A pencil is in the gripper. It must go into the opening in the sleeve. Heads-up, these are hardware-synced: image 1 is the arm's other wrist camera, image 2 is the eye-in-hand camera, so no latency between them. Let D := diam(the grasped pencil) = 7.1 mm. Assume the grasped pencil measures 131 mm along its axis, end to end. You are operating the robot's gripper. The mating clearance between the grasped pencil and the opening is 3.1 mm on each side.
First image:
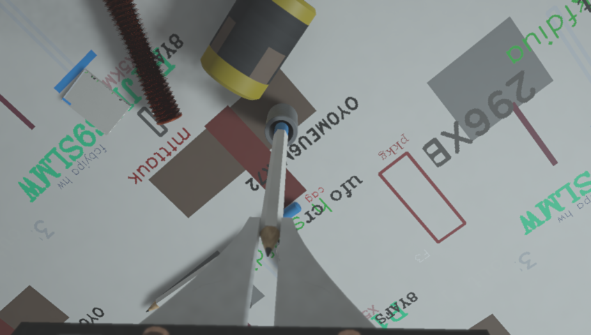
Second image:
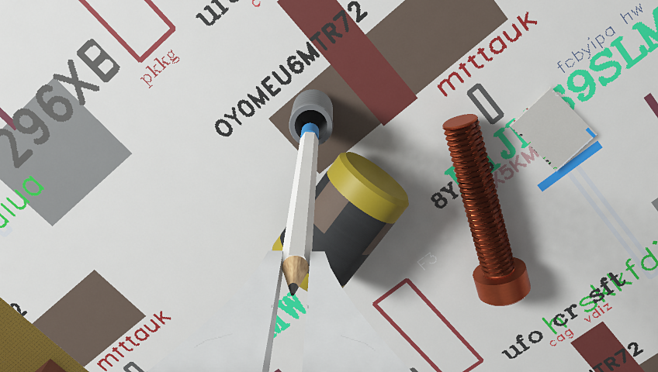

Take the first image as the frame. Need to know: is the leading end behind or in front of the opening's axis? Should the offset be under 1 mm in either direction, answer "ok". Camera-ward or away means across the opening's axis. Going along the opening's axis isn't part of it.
In front
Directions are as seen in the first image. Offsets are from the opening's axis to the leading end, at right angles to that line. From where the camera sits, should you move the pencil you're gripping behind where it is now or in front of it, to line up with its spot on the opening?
Behind
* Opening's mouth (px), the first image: [281, 132]
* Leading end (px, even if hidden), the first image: [281, 128]
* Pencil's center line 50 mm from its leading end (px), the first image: [278, 159]
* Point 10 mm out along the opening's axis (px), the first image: [280, 137]
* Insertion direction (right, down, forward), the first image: [0.00, -0.35, 0.94]
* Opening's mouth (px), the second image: [311, 125]
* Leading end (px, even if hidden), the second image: [310, 130]
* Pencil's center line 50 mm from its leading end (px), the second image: [306, 170]
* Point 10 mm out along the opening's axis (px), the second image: [310, 132]
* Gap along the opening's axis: 0 mm
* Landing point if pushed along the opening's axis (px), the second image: [310, 130]
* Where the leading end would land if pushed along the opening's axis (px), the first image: [281, 128]
